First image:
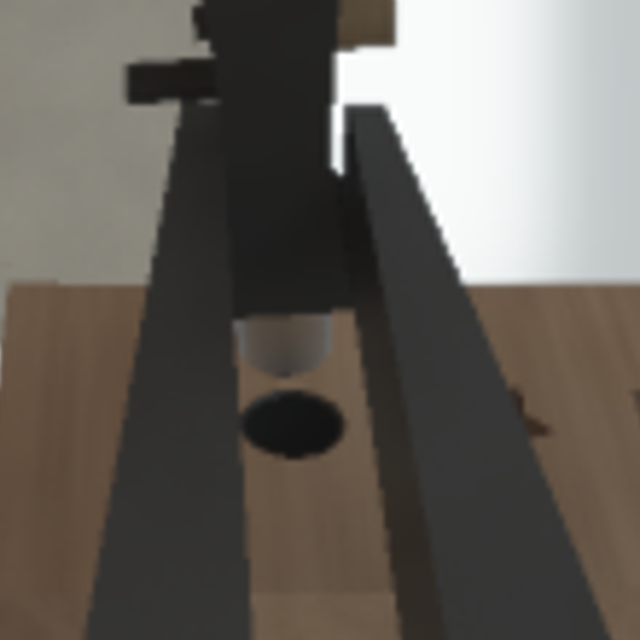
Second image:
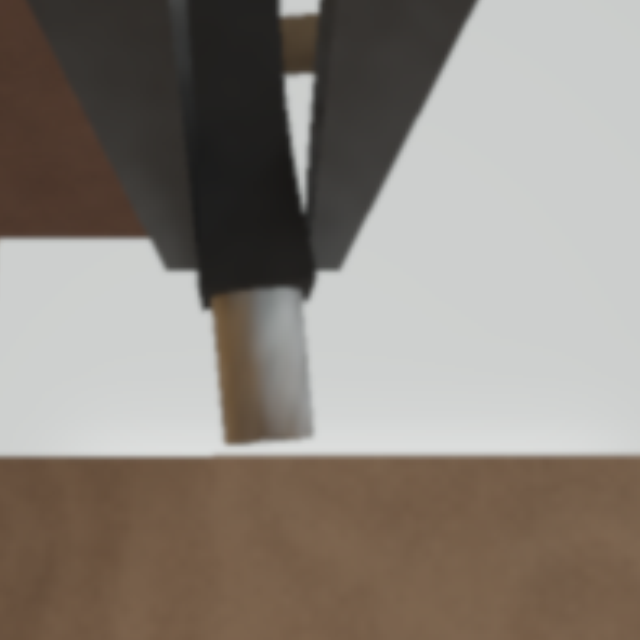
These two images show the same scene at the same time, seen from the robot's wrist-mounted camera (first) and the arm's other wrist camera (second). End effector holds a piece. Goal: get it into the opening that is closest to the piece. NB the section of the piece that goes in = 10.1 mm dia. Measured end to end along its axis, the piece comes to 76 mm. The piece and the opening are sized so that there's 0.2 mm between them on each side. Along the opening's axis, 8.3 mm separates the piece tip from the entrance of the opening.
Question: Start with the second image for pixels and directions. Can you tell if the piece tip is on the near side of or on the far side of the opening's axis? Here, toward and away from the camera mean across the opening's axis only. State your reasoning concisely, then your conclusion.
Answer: The second image: tip at (269,442), opening at (279,509)
The first image: tip at (285,341), opening at (292,423)
Let g be the gap along the axis, d the offset away from the second image's camera, and s the offset to the right in the second image
s ≈ -1.0 mm
In the second image it looks 7.4 mm out along the axis: 0.98 g - 0.2 d = 7.4
In the first image it looks 8.6 mm out along the axis: 0.76 g + 0.64 d + 0.06 s = 8.6
Solving: g = 8.3 mm, d = 3.7 mm
=> Far side

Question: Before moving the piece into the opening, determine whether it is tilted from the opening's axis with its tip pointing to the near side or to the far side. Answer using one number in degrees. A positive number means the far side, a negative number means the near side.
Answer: +12

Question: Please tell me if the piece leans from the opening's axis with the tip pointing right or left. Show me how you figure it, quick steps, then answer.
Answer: Tip at (269,442)
30 mm back along its center line: (245,171)
If it were straight, that would be at (268,187)
The difference has a component of 22.6 px left
At about 8.95 px/mm, that's 22.6 / 8.95 = 2.5 mm
Its rear end leans asin(2.5 / 30) = 5° that way, so its tip points right
=> Right

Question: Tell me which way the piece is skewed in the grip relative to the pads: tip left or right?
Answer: Right
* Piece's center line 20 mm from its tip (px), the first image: (279,208)
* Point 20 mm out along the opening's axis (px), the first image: (302,271)
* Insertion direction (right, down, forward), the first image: [0.00, 0.84, 0.54]
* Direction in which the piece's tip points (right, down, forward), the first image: [0.09, 0.71, 0.70]
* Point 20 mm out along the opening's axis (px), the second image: (278,330)
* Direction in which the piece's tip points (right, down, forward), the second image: [0.09, 1.00, -0.01]
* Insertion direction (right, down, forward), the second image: [0.00, 0.98, -0.22]
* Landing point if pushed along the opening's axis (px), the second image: (269,516)
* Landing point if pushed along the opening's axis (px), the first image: (281,402)
